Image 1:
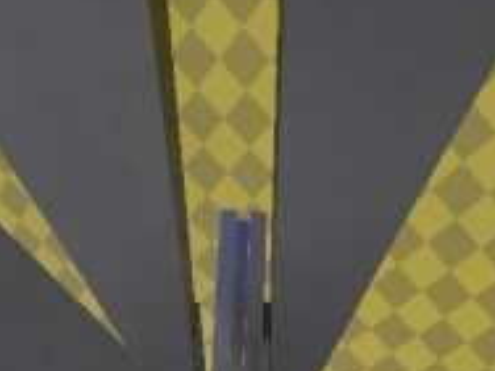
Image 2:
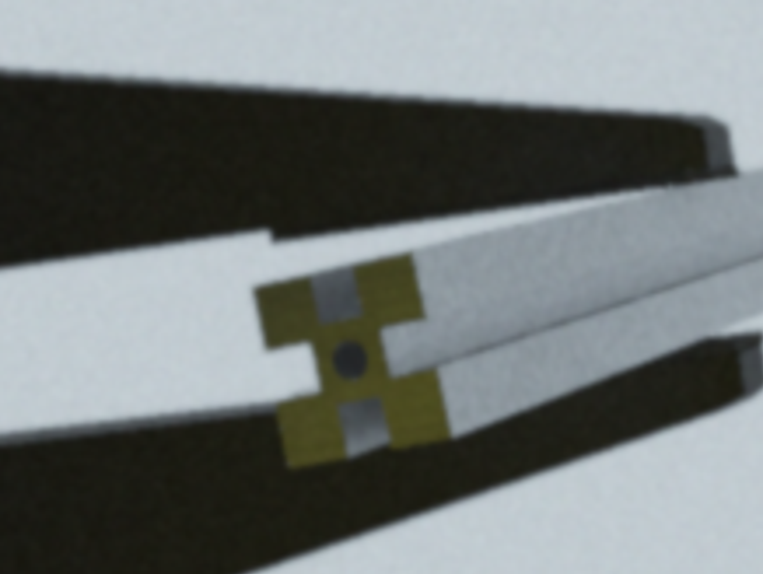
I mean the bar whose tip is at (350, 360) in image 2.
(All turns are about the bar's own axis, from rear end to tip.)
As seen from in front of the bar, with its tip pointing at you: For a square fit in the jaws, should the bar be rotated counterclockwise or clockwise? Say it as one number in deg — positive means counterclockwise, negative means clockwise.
-4
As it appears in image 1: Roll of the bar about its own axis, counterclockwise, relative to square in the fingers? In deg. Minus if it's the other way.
-4
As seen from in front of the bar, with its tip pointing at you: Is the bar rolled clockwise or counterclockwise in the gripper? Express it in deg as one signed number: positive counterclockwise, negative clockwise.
4
